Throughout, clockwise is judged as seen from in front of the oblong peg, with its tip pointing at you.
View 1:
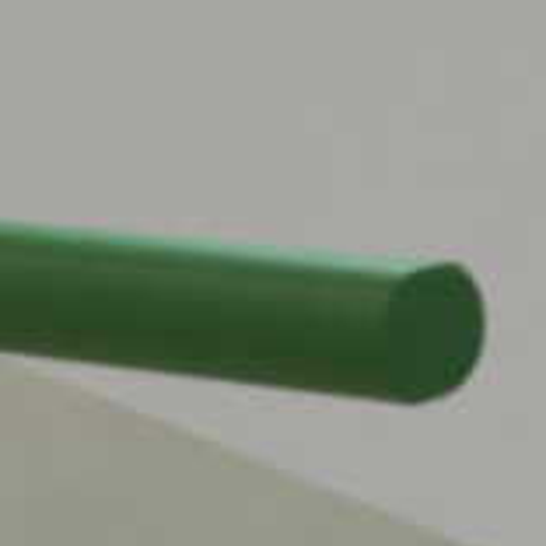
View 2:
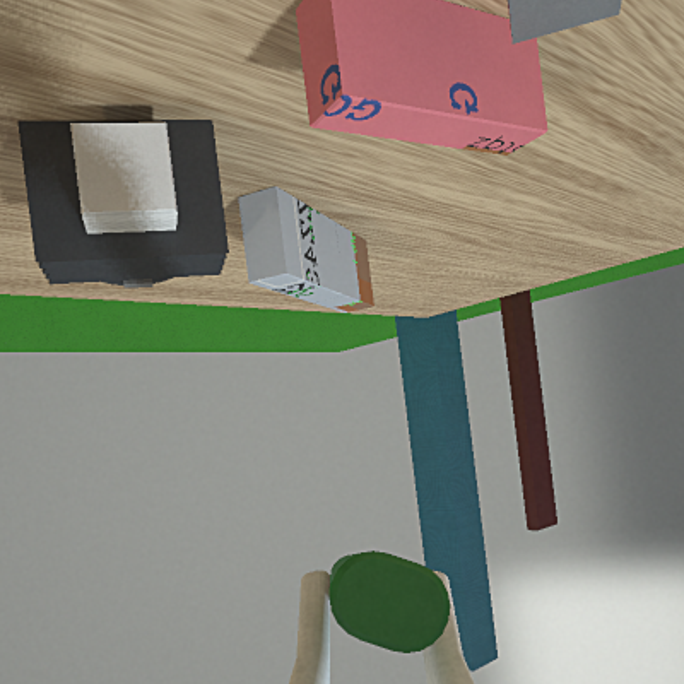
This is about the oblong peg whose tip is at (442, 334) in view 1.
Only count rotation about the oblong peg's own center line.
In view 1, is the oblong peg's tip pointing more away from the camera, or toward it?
toward
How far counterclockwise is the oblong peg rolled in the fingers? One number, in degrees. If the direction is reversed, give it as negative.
18
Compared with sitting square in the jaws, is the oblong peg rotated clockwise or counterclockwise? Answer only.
counterclockwise
